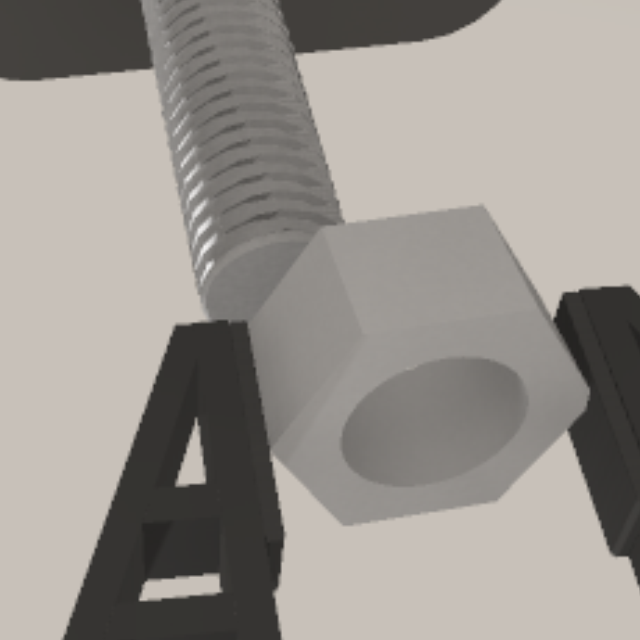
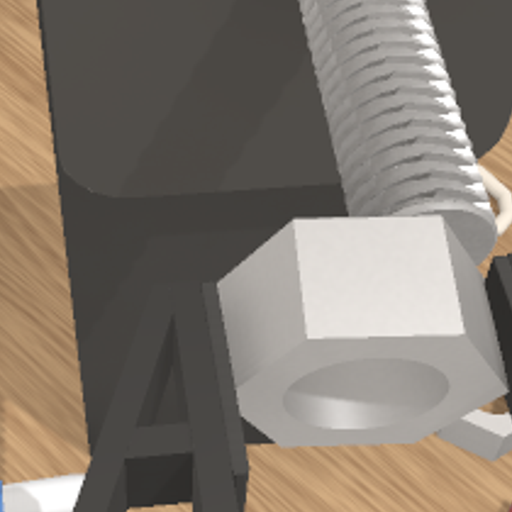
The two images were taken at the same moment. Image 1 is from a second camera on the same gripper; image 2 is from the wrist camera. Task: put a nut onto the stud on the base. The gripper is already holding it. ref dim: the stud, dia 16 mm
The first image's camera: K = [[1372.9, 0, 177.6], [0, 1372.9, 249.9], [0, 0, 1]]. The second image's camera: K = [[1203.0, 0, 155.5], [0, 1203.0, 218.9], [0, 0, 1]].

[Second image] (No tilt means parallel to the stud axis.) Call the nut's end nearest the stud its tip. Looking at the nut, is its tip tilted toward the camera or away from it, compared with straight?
toward
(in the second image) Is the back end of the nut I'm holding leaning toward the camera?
No.
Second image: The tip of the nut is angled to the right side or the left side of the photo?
It is angled to the right side.
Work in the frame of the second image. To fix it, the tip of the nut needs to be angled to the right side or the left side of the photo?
It needs to be angled to the left side.
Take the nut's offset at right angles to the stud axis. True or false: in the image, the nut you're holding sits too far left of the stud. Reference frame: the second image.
True
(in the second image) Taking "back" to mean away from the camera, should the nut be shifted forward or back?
back
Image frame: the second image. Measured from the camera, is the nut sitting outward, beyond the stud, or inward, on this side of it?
Inward
